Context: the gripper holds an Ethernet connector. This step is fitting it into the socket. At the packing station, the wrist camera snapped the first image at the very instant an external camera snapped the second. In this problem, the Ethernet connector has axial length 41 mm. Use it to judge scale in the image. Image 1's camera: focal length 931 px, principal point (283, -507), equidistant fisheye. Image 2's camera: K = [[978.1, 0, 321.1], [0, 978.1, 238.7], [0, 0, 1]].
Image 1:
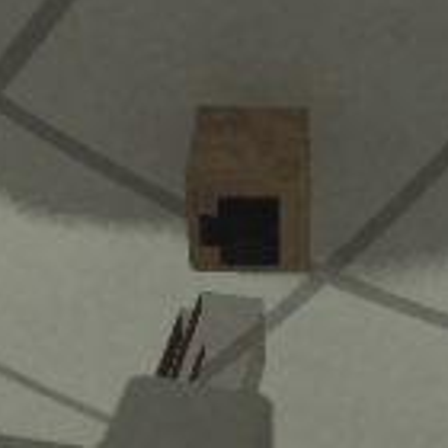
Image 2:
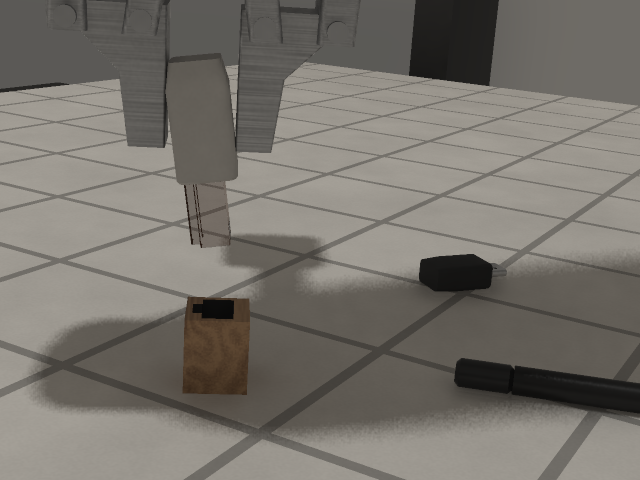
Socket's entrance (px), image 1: (248, 232)
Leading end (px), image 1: (234, 327)
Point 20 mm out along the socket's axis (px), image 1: (242, 348)
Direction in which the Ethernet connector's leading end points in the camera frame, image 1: [0.15, 0.06, 0.99]
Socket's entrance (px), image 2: (218, 309)
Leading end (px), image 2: (216, 239)
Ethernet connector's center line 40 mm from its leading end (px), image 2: (195, 62)
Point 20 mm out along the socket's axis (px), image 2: (221, 226)
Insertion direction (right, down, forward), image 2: [-0.06, 0.96, 0.28]
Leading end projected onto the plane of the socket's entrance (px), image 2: (213, 308)
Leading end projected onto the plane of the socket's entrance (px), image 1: (240, 232)
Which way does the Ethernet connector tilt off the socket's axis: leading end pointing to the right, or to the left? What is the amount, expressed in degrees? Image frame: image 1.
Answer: Right, 8 deg
